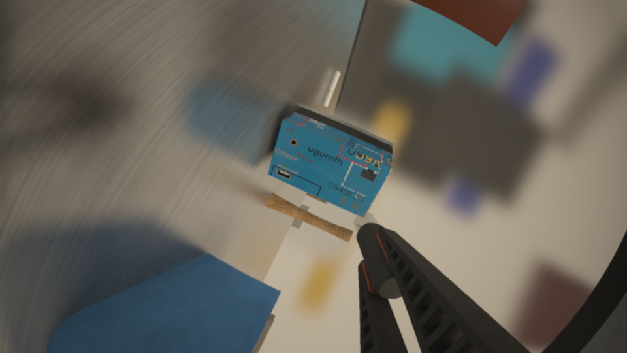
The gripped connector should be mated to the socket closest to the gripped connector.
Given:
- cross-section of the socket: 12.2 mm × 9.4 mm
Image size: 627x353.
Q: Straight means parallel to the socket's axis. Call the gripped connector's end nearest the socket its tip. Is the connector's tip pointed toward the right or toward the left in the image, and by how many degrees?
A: Toward the left, 18°

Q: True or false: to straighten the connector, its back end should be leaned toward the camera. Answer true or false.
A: false

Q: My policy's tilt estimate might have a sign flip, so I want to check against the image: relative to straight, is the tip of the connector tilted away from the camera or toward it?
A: The tip is tilted away from the camera.

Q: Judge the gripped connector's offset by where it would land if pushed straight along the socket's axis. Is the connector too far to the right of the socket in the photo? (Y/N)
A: Y

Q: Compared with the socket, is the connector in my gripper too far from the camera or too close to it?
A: It's too close to the camera.

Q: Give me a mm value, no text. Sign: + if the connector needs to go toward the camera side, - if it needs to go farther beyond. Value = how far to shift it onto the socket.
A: -4
